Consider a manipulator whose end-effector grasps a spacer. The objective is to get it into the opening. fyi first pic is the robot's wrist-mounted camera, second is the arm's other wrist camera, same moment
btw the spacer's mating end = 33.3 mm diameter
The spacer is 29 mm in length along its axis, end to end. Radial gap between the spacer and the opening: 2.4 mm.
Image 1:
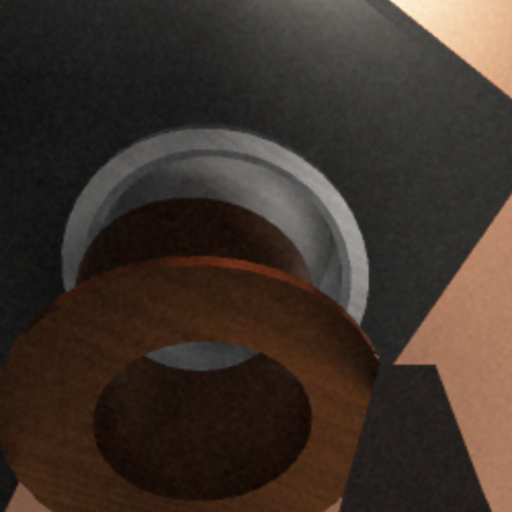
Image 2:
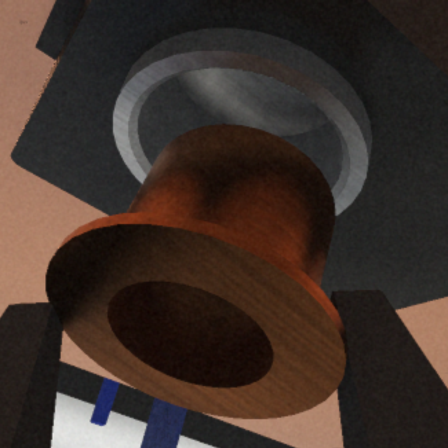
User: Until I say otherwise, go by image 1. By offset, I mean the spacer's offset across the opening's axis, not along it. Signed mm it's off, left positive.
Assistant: 3.0 mm
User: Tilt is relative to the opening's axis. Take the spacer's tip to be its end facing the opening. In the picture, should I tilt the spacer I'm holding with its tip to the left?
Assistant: No
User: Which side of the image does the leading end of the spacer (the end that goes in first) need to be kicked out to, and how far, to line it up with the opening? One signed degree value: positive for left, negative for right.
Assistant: -5°
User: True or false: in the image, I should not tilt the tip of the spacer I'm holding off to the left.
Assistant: True
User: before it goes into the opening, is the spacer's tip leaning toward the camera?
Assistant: yes
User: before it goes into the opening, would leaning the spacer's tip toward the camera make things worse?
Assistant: yes
